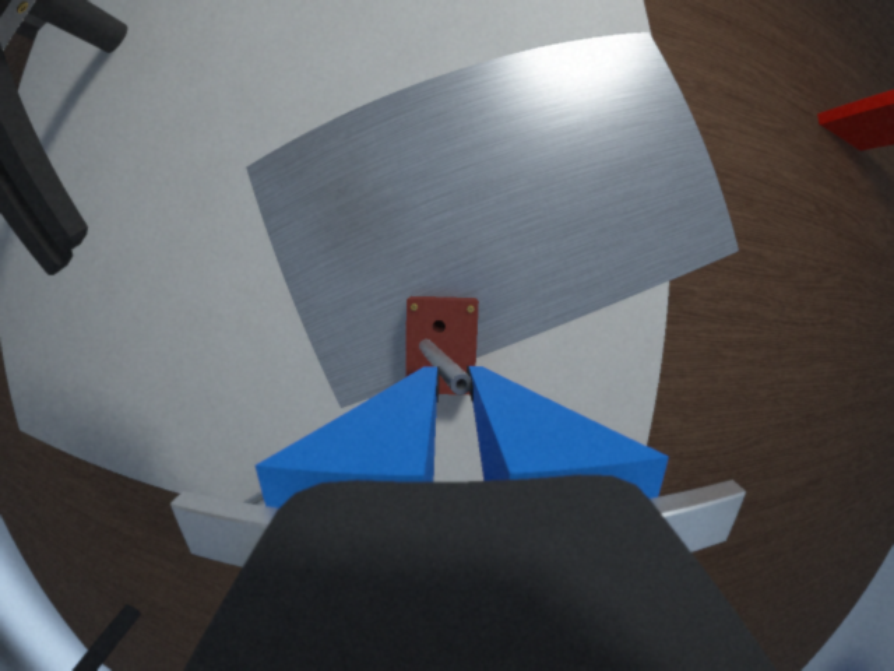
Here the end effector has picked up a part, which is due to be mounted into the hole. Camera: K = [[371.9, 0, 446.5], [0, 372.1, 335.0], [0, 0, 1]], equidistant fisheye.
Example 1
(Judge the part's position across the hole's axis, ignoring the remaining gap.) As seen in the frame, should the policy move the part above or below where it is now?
Above
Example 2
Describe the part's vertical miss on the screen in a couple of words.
Too far down
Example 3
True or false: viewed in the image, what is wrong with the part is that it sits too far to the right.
False
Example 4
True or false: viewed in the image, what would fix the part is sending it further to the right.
True
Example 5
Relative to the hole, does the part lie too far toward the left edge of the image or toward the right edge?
It lies too far toward the left edge.
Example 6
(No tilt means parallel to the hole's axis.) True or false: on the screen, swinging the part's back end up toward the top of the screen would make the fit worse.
True
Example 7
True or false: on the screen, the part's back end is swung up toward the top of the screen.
True
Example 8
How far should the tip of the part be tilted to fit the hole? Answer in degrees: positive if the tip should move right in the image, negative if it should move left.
+13°
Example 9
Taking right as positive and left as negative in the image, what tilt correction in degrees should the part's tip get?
13°
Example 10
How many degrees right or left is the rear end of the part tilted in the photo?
13° right.
